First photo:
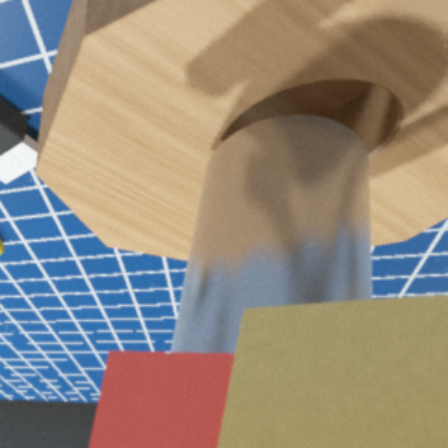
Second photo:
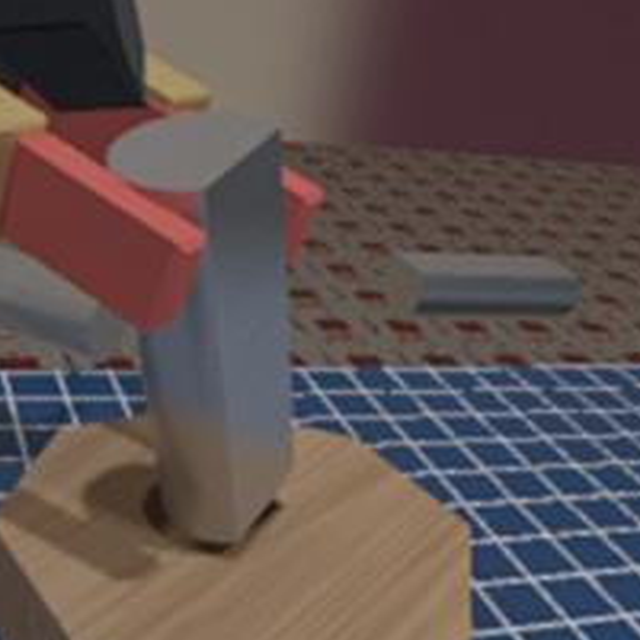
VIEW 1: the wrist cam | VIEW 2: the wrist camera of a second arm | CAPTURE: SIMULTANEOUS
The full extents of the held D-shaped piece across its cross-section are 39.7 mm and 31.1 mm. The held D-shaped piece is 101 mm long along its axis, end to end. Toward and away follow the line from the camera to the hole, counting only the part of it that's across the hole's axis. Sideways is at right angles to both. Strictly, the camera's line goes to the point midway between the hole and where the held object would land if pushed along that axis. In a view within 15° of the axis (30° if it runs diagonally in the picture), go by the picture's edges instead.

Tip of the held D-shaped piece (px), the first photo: [280, 178]
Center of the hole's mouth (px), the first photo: [303, 140]
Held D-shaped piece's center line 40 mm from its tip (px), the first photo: [270, 288]
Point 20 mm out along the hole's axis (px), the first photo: [307, 202]
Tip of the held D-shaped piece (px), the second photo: [232, 491]
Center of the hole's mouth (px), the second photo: [215, 510]
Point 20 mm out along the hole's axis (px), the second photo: [225, 451]
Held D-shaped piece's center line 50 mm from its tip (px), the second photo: [218, 345]
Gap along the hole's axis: 10.4 mm
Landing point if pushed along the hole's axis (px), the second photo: [227, 521]
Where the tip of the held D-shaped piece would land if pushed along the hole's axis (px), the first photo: [279, 147]

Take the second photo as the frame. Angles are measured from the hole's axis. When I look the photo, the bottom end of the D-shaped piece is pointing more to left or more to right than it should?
right

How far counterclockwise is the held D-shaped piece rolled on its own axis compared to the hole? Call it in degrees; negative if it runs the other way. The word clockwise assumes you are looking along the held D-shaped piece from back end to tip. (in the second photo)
4.7

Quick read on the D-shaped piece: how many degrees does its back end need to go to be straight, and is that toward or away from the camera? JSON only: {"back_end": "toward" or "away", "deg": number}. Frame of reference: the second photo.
{"back_end": "away", "deg": 11.8}

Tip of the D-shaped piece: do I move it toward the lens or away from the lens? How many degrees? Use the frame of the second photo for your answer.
Toward the lens, 11.8°

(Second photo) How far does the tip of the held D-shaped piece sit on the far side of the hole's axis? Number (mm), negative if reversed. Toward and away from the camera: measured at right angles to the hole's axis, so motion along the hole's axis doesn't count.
-4.7
